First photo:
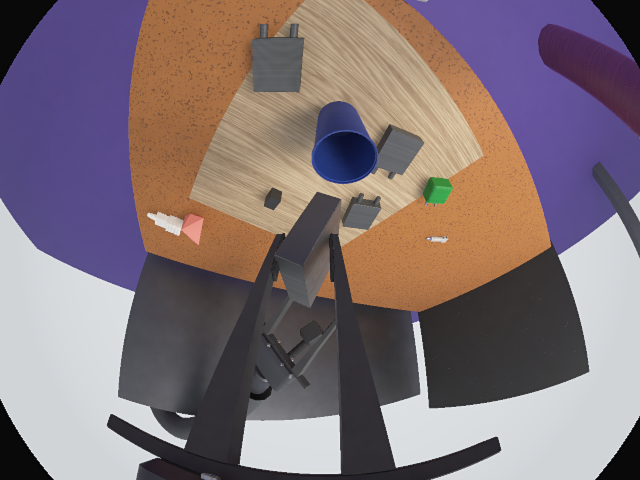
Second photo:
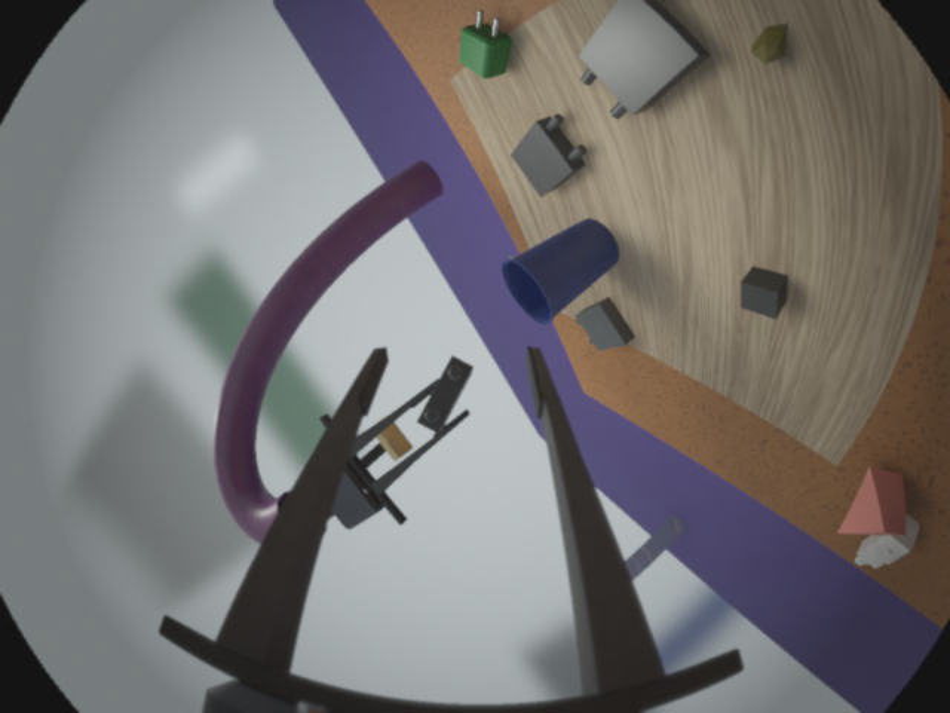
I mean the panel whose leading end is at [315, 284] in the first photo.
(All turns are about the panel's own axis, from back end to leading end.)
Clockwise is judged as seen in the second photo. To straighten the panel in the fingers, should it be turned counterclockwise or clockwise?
clockwise

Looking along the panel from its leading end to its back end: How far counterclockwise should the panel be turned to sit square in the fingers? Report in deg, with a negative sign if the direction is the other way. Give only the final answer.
-24
